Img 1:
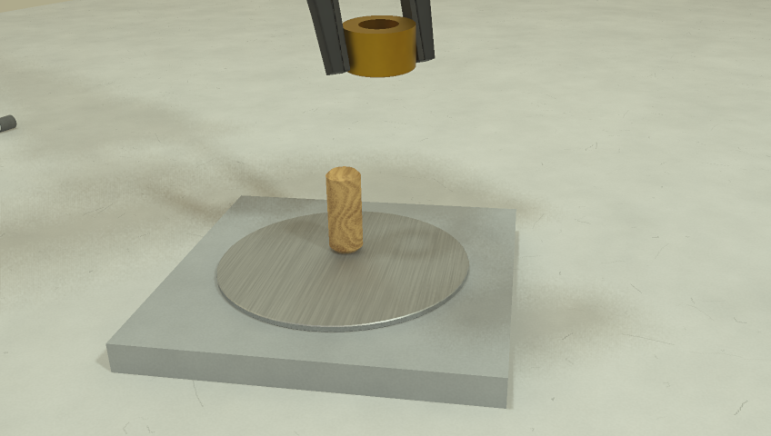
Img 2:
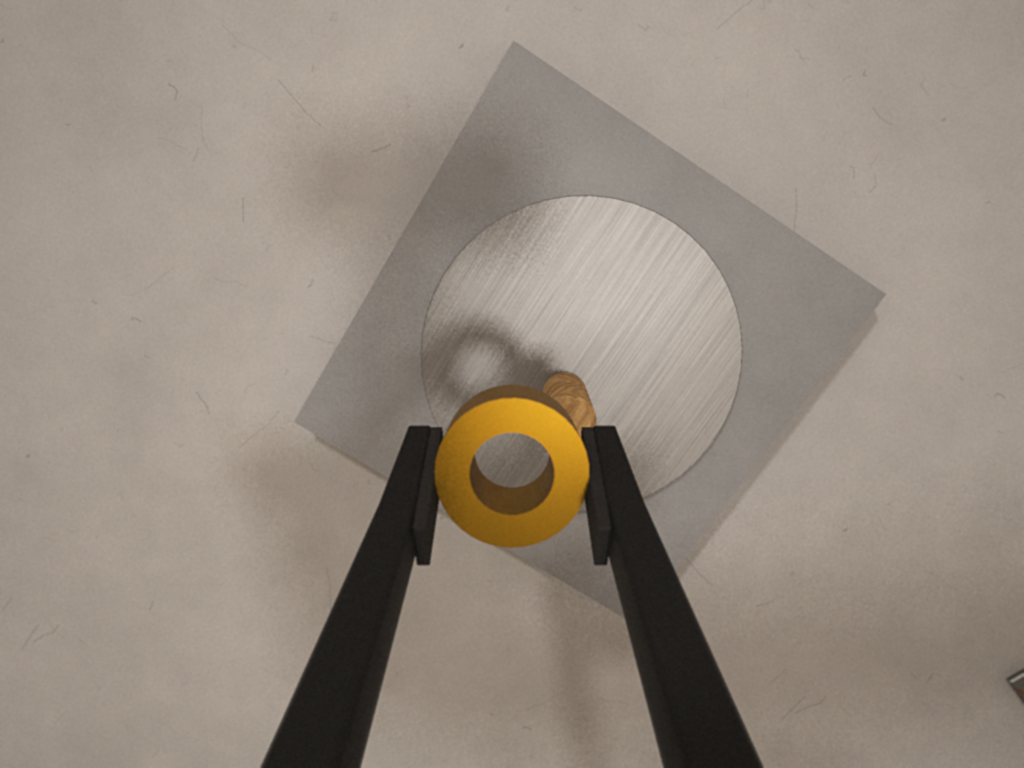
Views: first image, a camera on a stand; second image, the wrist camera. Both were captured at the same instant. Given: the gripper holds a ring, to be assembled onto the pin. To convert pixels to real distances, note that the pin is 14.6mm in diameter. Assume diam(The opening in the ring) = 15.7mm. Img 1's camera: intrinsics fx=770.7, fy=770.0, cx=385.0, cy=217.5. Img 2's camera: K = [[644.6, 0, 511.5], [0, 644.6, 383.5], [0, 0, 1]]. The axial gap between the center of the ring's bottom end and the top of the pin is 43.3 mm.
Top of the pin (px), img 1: (342, 170)
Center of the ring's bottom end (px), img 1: (379, 66)
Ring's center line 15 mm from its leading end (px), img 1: (378, 28)
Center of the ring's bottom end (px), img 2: (511, 451)
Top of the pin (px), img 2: (570, 422)
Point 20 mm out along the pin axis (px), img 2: (575, 445)
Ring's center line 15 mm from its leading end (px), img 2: (511, 471)
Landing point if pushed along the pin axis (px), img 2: (516, 401)
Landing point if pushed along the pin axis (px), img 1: (381, 170)
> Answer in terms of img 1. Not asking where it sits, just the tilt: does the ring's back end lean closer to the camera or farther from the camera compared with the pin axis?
Closer
